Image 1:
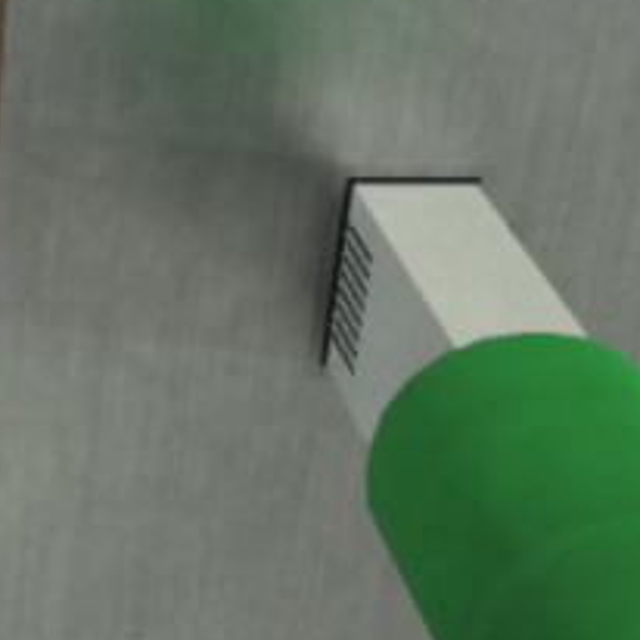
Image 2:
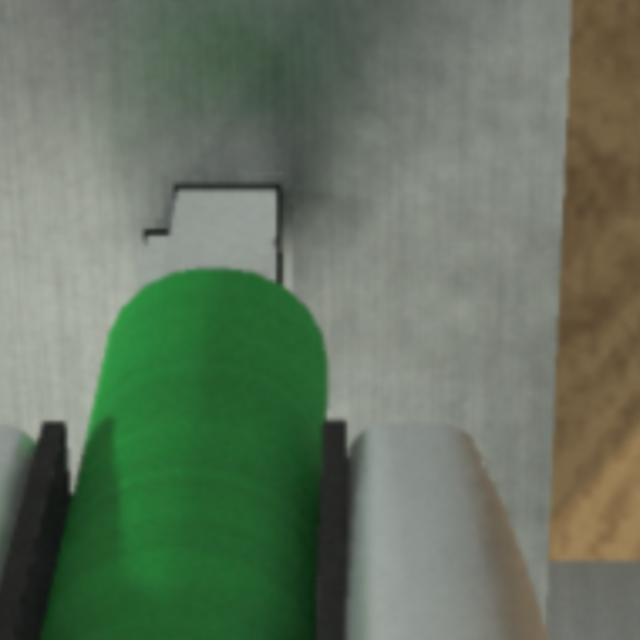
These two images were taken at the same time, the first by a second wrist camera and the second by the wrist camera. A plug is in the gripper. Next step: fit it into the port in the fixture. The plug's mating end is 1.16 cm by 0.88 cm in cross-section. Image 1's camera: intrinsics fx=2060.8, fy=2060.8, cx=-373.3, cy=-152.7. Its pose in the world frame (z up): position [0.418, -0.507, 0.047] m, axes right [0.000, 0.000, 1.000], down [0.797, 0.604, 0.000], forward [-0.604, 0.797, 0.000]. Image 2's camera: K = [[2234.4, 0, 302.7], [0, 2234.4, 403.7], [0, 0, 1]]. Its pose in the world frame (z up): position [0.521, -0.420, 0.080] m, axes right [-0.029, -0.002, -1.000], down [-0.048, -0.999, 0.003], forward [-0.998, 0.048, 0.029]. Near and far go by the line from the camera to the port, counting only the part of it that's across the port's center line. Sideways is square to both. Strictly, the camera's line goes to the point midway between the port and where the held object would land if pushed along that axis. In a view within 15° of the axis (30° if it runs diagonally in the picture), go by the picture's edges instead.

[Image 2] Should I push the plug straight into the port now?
Yes. It's lined up and straight, so push it straight in.

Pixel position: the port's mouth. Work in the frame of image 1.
[398, 273]

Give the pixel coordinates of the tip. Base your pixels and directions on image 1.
[398, 275]

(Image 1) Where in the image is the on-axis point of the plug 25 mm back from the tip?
[598, 599]

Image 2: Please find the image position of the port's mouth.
[229, 265]

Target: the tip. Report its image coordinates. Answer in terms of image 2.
[230, 266]

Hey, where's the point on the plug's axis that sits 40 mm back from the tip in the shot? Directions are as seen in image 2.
[190, 586]

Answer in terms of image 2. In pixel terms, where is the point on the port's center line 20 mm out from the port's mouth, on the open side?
[212, 404]

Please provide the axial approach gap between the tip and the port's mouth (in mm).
0 mm

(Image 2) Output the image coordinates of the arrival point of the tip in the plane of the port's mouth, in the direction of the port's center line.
[230, 265]

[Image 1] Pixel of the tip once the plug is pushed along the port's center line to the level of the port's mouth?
[397, 273]
